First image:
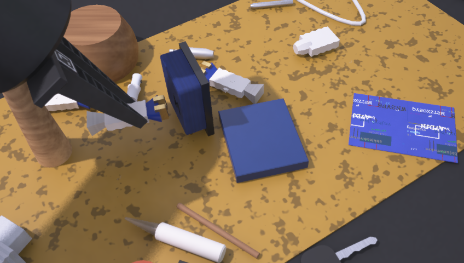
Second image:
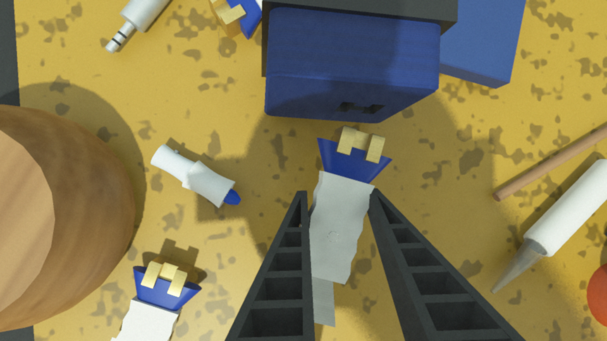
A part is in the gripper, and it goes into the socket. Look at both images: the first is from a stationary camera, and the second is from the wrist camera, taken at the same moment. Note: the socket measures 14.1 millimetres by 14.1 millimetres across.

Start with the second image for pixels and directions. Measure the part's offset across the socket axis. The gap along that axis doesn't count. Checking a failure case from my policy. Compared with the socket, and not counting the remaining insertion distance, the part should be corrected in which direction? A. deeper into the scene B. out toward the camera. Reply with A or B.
A
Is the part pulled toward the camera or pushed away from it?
pulled
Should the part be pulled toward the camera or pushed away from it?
pushed
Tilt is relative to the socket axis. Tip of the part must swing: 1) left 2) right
1
